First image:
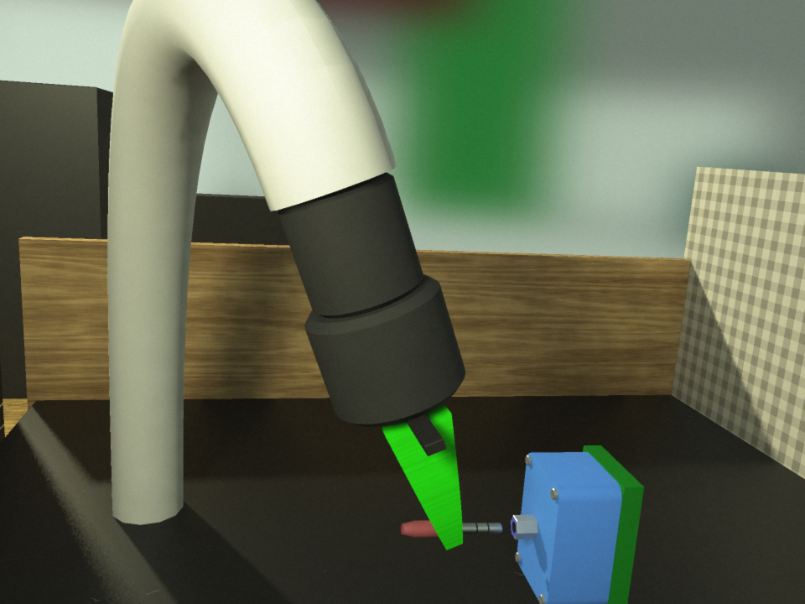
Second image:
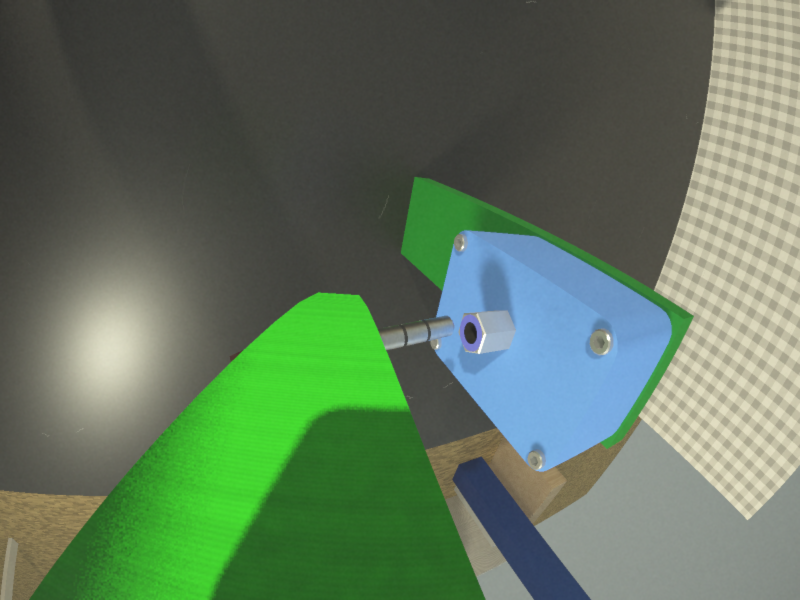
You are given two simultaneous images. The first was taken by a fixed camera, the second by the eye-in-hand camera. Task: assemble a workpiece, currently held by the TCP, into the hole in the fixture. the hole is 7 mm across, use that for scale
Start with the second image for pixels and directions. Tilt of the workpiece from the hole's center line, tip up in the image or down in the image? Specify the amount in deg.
6° up
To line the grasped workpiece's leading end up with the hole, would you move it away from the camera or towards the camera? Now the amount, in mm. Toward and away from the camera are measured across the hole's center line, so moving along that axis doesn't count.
0.0 mm
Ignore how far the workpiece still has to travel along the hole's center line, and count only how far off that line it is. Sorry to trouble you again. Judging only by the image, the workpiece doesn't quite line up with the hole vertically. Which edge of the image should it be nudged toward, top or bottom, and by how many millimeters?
Bottom, 3.2 mm
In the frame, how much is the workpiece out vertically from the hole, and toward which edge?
3.2 mm, toward the top edge
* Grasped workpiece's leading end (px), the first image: (501, 528)
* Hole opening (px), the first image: (514, 527)
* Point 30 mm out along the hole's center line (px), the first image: (466, 528)
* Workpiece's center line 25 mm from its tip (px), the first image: (463, 528)
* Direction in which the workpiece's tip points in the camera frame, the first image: [0.96, 0.07, 0.26]
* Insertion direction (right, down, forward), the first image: [0.98, 0.02, 0.17]
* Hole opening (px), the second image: (470, 333)
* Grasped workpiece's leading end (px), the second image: (450, 325)
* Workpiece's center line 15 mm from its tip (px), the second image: (407, 334)
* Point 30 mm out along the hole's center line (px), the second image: (382, 342)
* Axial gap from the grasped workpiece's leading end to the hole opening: 7.4 mm
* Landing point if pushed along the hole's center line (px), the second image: (469, 323)
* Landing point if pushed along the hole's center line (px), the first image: (512, 527)
